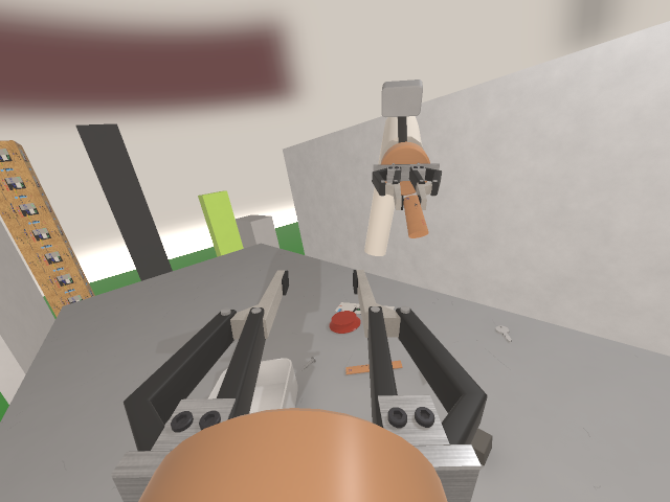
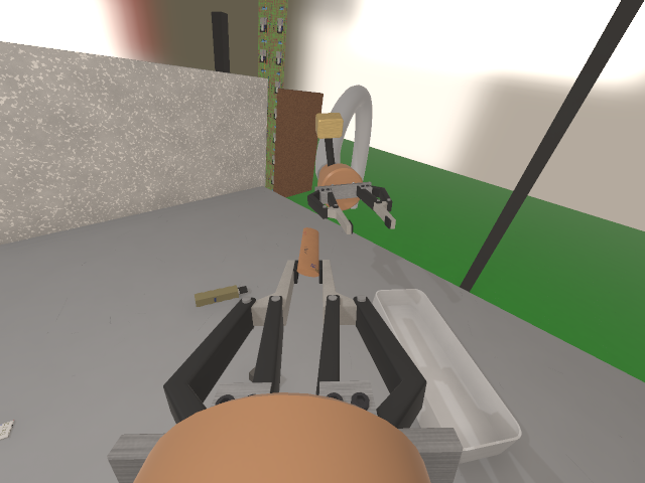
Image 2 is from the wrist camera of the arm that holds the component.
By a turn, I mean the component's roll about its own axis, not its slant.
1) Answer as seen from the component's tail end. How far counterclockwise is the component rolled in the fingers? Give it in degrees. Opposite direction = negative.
-15.6
